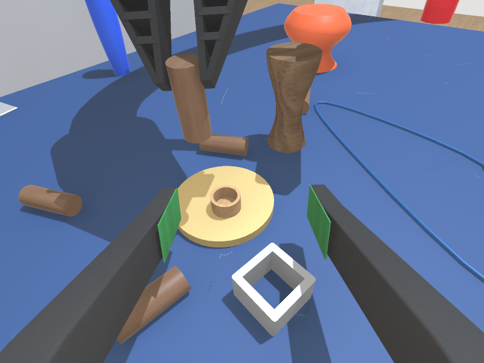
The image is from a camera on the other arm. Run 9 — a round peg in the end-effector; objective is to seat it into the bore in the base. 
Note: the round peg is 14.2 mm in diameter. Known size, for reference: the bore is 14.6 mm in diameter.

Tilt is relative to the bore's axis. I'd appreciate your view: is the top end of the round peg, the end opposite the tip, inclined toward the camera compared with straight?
Yes
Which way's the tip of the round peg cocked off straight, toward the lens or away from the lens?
Away
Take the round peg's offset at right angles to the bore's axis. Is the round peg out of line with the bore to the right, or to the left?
left
